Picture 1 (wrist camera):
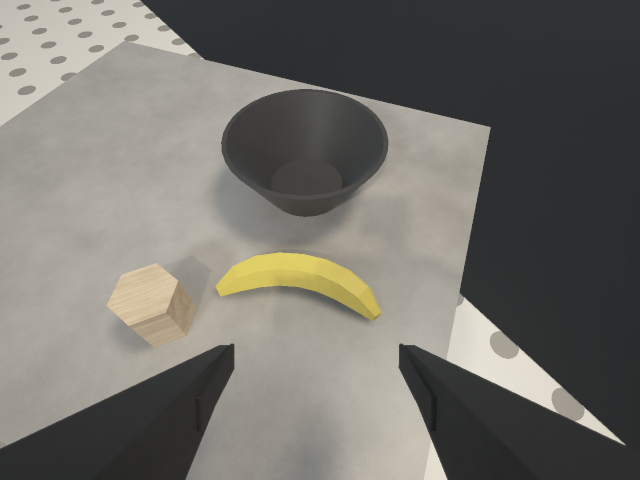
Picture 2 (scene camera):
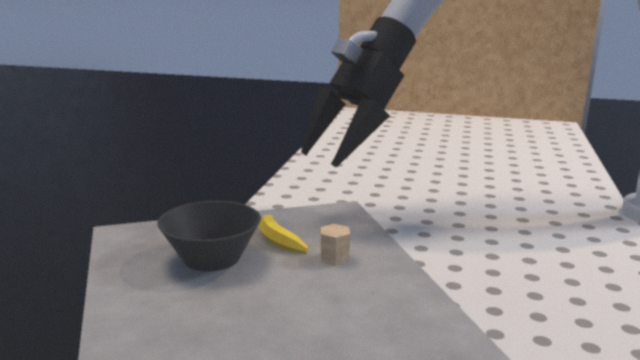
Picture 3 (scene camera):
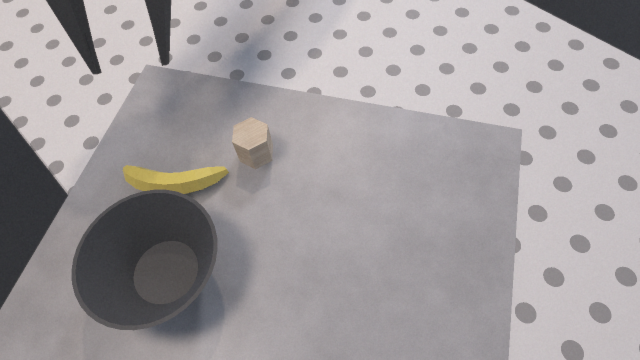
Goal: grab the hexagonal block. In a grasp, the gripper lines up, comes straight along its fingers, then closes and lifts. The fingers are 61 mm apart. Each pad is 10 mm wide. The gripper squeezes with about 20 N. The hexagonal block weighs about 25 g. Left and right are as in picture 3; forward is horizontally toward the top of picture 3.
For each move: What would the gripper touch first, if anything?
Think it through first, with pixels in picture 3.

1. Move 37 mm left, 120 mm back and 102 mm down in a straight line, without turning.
Path of the gripper's tip: (131, 69) to (115, 227)
Height above the table: 94 mm to -9 mm
After 109 mm, a finger hits the banana at (152, 172).
Answer: The banana
